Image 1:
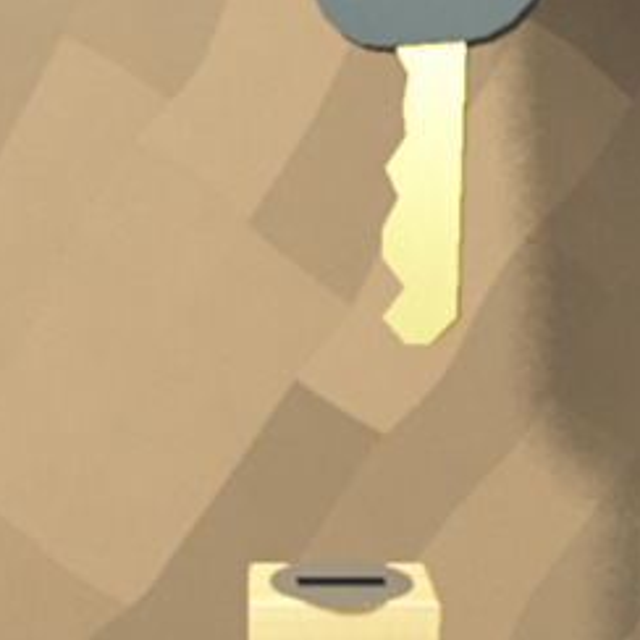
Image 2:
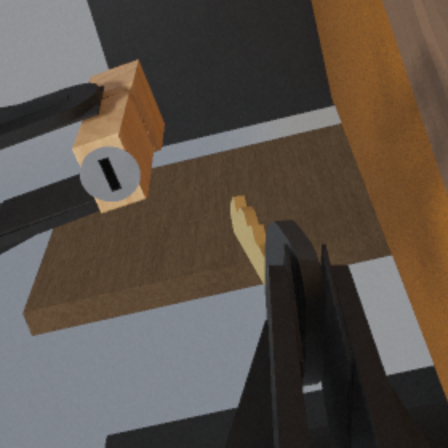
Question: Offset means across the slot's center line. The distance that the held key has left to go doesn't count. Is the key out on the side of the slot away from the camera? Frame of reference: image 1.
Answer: Yes
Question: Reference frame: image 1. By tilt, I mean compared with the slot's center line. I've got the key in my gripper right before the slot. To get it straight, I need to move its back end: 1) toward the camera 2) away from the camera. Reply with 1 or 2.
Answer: 1
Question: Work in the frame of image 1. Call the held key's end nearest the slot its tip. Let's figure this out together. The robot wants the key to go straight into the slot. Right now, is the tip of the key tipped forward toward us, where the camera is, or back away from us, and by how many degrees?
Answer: Forward toward us, 12 degrees.
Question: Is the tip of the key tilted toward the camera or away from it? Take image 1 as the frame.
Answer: toward
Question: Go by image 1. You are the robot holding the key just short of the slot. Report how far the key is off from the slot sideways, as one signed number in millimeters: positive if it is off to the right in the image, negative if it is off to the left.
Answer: +7 mm
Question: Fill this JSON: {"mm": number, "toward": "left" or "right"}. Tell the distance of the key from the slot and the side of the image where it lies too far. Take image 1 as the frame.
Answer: {"mm": 7, "toward": "right"}
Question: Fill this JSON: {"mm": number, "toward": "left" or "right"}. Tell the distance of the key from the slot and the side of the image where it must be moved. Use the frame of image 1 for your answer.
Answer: {"mm": 7, "toward": "left"}
